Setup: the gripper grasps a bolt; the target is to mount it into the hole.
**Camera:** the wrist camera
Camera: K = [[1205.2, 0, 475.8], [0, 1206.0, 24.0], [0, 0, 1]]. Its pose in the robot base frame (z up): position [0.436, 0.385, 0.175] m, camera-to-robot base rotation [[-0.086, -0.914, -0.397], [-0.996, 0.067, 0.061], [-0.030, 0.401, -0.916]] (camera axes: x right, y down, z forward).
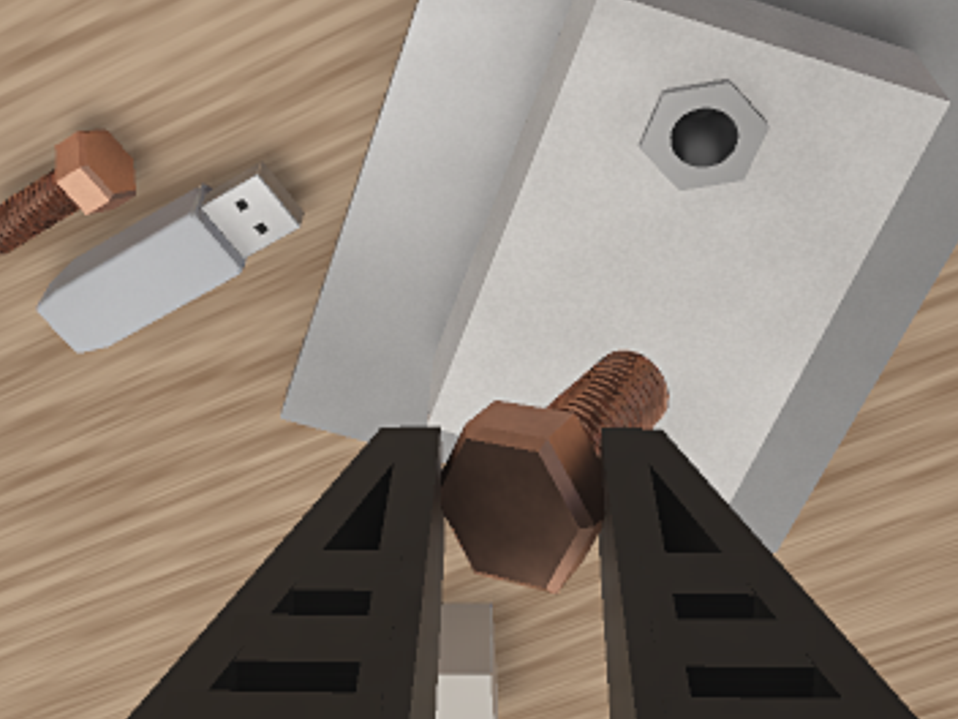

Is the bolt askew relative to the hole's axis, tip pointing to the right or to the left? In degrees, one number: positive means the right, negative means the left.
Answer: +22.9
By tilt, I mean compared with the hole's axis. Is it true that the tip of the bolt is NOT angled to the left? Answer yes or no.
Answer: yes
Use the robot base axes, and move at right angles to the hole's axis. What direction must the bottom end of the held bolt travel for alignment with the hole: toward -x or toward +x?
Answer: -x
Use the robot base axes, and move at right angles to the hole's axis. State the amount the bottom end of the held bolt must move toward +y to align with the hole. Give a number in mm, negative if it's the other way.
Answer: -15
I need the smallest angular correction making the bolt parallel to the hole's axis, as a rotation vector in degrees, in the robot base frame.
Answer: [26, -17, 0]
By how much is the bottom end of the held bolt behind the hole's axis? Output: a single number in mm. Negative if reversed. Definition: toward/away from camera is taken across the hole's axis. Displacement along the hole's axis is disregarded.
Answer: -7
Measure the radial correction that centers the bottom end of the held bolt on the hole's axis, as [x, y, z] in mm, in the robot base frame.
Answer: [-5.2, -15.0, 0.0]
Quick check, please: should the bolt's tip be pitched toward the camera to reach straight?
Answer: Yes
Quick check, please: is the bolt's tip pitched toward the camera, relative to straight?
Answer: No
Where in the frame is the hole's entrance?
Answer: (704, 138)
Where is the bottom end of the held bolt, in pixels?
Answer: (631, 388)
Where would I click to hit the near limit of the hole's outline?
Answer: (698, 108)
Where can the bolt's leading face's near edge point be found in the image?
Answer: (628, 349)
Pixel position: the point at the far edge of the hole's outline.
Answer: (709, 166)
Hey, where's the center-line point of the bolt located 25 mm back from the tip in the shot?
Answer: (511, 507)
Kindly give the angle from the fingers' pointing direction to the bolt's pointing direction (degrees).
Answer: 31.6°
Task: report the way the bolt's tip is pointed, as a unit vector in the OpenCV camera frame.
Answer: [0.49, -0.11, 0.87]
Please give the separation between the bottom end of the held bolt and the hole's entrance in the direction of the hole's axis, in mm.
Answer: 57 mm
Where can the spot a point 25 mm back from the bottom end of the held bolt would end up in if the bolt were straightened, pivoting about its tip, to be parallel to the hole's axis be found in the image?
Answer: (659, 608)
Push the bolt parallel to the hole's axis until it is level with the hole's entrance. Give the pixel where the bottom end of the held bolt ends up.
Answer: (595, 112)
